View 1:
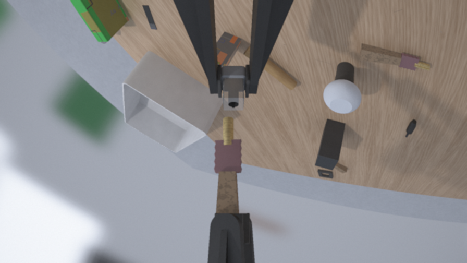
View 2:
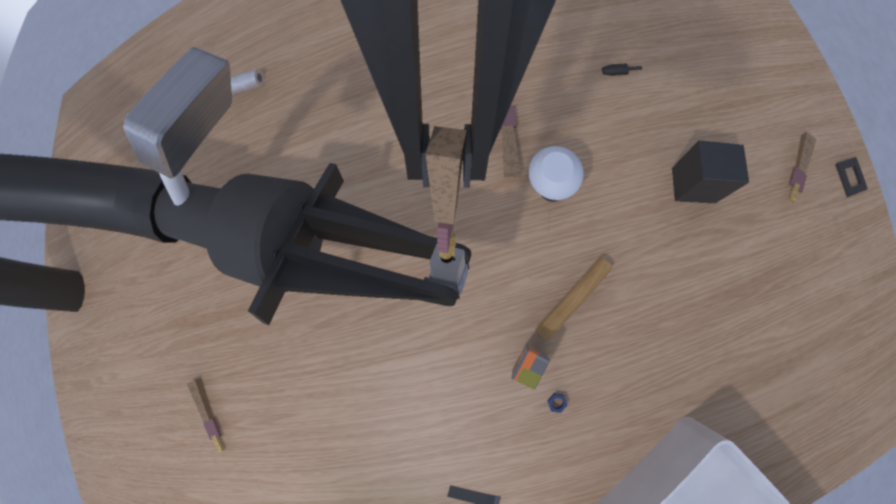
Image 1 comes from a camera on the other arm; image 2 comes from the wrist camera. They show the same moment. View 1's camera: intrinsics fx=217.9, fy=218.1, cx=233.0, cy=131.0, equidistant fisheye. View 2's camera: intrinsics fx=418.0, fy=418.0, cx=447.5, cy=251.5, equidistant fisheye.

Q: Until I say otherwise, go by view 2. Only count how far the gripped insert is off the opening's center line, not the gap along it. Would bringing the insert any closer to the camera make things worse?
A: Yes

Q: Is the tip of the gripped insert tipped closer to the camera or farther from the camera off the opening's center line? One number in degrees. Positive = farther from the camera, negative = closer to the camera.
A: 1

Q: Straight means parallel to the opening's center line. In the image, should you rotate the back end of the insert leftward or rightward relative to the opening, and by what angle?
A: Leftward, 3°

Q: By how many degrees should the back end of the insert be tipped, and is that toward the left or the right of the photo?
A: 3°, toward the left.

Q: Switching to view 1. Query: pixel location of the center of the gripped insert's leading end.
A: (228, 118)

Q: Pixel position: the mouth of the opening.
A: (233, 104)

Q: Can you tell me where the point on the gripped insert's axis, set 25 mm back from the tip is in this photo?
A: (228, 160)

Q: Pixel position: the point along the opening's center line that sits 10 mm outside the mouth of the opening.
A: (233, 119)

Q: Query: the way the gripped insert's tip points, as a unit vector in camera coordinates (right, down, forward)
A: [0.00, -0.93, 0.36]

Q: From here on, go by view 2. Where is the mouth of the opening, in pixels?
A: (446, 257)

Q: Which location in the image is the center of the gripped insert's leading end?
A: (445, 253)

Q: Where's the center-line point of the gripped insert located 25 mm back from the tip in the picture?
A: (446, 222)

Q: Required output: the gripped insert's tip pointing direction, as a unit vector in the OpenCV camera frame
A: [-0.01, 0.49, 0.87]

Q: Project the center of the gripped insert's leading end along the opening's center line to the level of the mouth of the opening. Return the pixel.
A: (446, 263)

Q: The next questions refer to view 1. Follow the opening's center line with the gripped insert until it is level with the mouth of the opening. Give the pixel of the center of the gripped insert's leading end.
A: (228, 105)

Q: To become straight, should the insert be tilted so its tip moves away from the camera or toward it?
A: It should be tilted so its tip moves away from the camera.

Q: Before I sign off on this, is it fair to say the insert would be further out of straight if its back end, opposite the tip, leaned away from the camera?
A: Yes

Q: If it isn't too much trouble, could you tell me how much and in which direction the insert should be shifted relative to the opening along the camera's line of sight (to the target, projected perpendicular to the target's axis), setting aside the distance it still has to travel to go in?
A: 0.9 mm toward the camera
